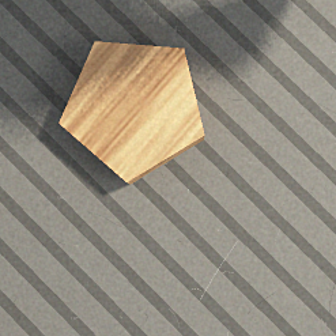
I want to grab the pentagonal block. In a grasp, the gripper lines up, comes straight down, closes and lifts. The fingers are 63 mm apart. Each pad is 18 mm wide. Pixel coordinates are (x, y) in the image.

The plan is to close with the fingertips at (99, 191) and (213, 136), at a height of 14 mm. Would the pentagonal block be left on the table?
No.
